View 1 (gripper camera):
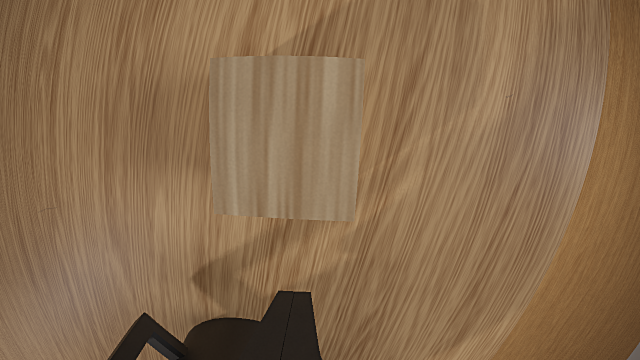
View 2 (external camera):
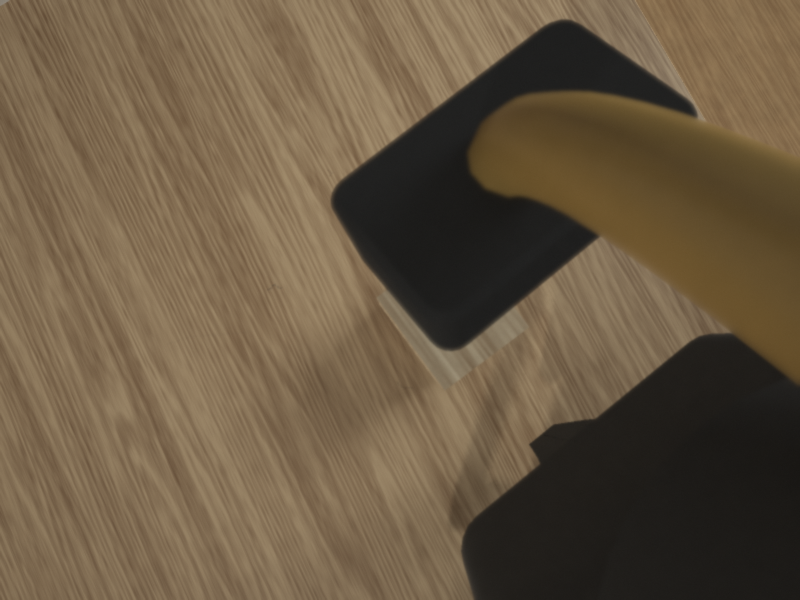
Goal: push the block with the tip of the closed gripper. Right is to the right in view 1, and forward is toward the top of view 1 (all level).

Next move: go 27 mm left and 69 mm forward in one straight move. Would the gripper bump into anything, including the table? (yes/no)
yes
